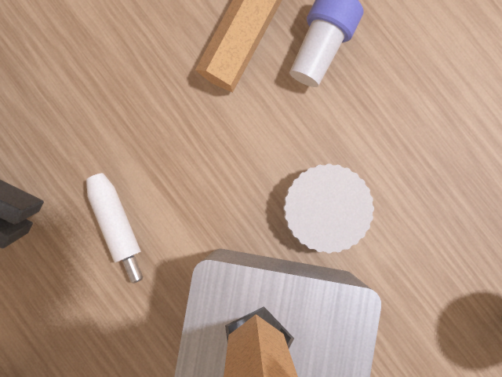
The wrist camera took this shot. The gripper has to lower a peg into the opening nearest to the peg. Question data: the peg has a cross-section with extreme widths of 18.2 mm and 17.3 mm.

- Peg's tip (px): (256, 343)
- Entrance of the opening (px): (257, 343)
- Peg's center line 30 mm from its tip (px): (259, 376)
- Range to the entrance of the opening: 15.8 cm
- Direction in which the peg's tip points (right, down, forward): [-0.02, 0.06, 1.00]
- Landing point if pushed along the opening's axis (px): (256, 342)

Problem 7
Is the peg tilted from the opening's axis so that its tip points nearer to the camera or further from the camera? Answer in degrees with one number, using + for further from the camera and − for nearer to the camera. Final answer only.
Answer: 1

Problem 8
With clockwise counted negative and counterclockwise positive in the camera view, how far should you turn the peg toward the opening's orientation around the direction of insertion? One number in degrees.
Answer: -11°

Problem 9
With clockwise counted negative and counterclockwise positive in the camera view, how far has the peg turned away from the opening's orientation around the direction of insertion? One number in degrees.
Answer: +11°

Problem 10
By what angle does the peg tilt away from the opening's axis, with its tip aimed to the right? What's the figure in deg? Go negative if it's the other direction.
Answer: -3
